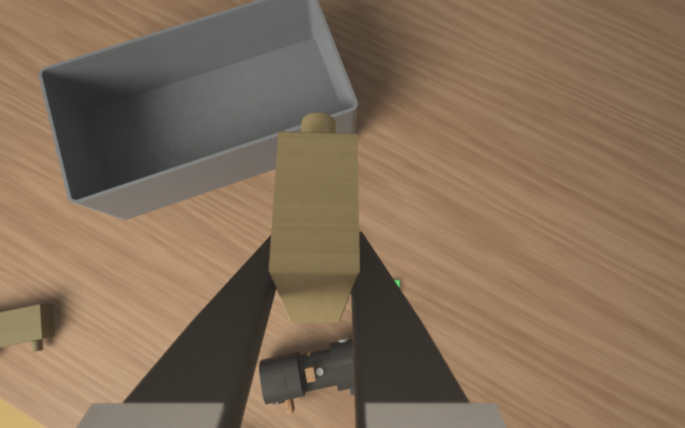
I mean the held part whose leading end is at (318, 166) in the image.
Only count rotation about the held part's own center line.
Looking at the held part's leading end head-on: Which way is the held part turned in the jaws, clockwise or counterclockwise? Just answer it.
counterclockwise

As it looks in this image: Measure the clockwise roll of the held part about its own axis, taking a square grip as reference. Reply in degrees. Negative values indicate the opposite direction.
4

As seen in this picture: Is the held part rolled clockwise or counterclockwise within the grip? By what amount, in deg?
clockwise, 4 degrees

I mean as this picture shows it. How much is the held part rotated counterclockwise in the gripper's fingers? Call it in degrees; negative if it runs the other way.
-4
